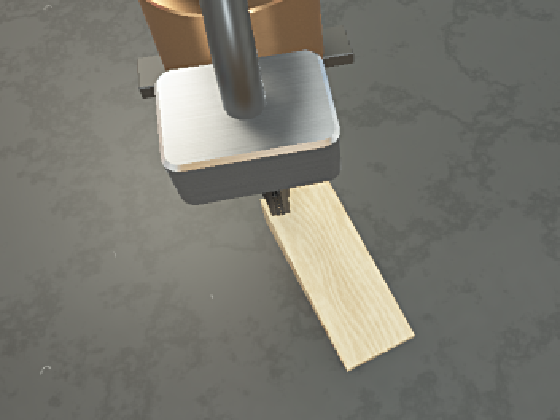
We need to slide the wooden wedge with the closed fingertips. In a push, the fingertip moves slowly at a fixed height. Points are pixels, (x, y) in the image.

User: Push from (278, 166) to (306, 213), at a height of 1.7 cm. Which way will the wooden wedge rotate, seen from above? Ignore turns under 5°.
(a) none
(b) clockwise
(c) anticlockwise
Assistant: a
